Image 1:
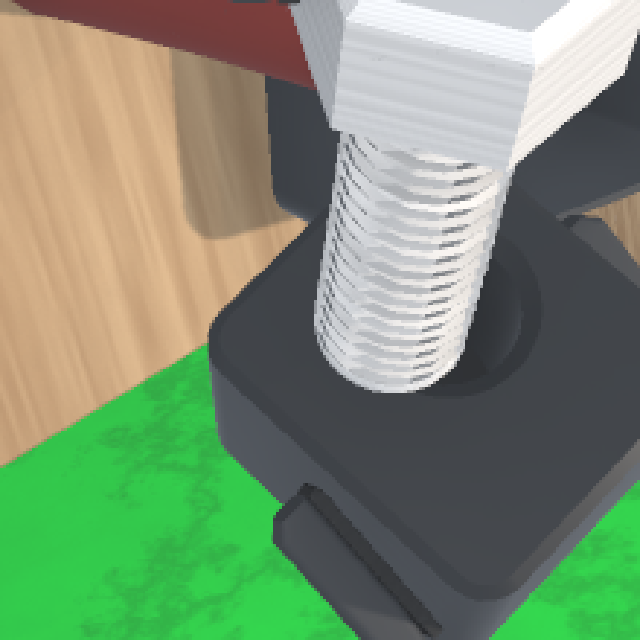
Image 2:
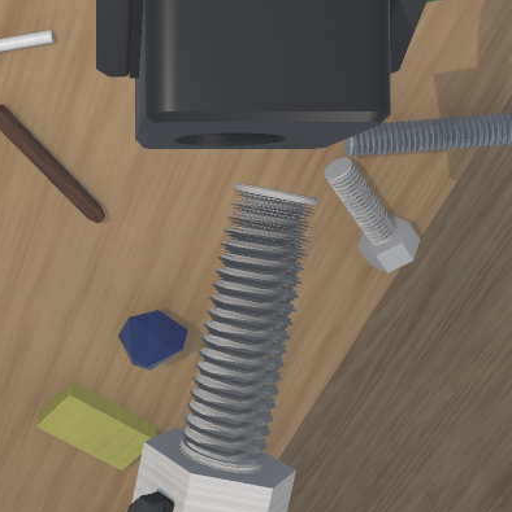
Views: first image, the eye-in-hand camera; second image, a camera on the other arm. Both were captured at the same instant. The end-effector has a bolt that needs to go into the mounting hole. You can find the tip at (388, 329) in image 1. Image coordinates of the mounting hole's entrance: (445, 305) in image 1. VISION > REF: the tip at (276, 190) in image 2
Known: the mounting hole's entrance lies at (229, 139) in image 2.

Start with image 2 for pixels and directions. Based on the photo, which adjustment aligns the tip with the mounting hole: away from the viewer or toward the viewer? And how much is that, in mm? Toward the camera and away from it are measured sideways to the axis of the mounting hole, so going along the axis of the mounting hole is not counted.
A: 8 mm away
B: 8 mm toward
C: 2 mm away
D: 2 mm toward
D
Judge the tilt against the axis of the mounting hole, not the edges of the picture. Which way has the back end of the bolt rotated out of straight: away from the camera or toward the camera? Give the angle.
Away from the camera, 4°
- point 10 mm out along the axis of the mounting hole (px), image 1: (452, 275)
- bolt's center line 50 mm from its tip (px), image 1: (451, 33)
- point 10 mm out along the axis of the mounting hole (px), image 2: (229, 194)
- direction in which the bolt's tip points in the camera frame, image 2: [0.19, -0.98, -0.06]
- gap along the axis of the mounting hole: 9 mm
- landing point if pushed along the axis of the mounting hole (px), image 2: (275, 140)
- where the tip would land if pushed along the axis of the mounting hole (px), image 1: (384, 354)
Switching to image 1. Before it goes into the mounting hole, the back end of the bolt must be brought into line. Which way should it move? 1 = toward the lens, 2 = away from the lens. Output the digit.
1
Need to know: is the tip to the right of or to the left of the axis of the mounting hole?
left
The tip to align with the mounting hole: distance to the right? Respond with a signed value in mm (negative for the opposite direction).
5
